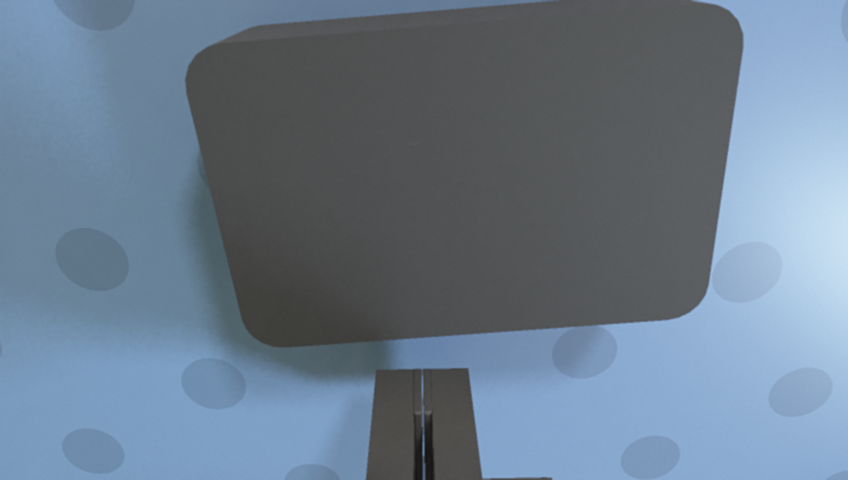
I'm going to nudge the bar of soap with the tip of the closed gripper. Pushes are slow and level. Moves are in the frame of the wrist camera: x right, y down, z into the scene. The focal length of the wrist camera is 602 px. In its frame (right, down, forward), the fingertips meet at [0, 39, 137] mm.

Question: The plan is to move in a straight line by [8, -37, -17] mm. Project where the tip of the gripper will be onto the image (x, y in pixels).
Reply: [462, 249]

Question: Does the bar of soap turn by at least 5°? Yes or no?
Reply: No
